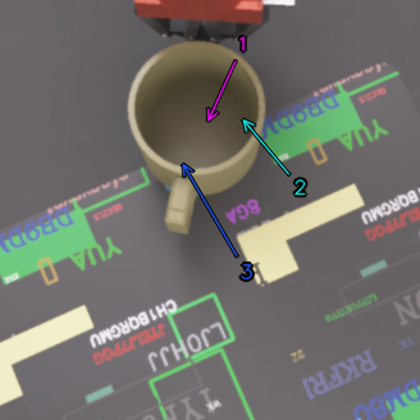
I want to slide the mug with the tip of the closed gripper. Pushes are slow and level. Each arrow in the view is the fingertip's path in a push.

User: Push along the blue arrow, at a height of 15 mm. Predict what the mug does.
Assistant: It slides, and turns clockwise by about 45° (seen from above).

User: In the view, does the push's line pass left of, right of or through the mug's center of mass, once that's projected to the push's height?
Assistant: Left of it

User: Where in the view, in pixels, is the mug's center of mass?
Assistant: (196, 133)

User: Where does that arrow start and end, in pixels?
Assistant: From (236, 256) to (183, 164)
